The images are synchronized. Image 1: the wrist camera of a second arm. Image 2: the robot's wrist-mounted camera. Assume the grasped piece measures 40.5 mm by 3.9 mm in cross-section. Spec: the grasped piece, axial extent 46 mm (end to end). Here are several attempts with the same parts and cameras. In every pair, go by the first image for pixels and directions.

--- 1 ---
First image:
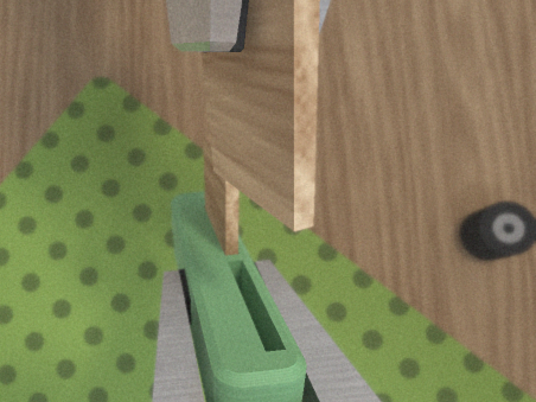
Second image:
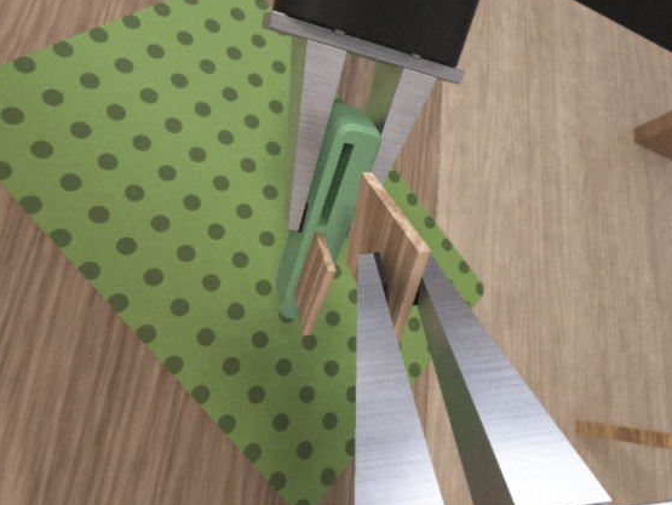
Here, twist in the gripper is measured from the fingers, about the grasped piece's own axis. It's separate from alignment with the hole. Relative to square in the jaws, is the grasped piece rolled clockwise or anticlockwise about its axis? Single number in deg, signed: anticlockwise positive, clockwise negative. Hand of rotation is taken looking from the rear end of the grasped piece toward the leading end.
-12

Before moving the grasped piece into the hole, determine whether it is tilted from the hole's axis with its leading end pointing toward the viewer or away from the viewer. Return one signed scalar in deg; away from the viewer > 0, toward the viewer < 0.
1

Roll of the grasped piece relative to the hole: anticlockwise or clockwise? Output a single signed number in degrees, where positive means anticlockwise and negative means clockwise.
10

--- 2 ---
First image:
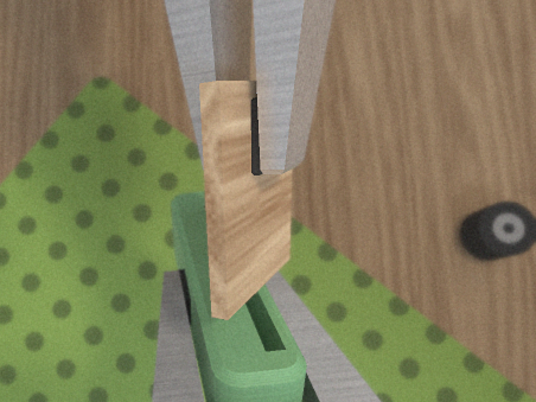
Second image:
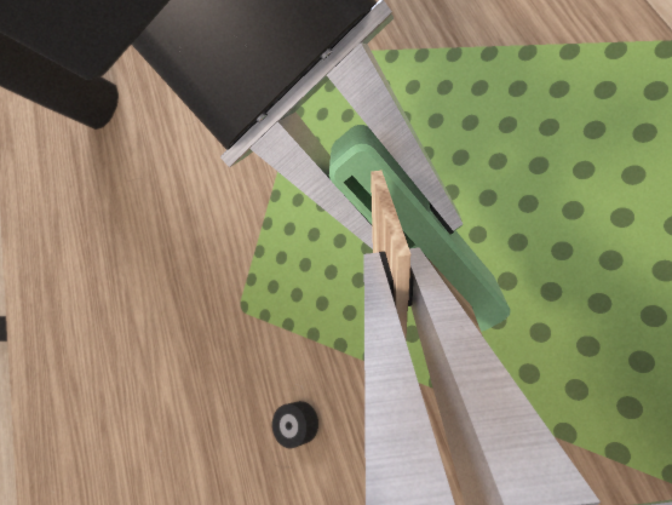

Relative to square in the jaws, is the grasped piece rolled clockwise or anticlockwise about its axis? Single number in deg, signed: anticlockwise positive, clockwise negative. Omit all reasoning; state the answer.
0

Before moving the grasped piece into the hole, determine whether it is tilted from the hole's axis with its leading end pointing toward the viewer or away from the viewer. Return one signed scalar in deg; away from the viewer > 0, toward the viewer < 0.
-10

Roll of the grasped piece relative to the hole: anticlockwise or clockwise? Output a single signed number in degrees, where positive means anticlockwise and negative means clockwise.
-37
